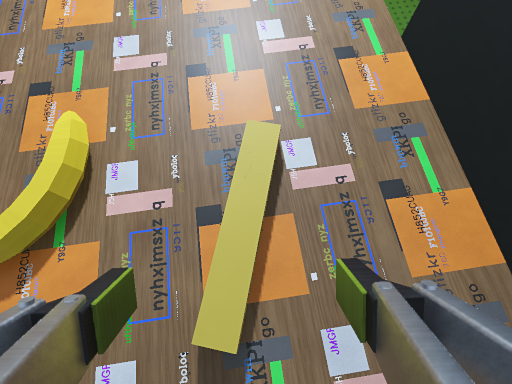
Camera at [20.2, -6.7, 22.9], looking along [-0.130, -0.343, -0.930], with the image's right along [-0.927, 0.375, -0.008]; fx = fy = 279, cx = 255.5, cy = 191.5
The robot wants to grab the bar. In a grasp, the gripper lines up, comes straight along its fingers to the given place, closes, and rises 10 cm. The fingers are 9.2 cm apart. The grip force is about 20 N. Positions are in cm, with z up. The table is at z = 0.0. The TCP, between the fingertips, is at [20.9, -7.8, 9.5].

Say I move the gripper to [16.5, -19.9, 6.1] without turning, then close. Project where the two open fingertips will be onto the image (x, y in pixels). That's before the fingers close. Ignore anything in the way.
[174, 105] and [298, 101]

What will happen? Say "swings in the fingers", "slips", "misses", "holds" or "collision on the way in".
misses

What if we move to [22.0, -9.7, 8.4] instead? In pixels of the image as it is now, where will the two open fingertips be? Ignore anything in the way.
[113, 260] and [292, 253]

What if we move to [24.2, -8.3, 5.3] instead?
[107, 304] and [263, 297]
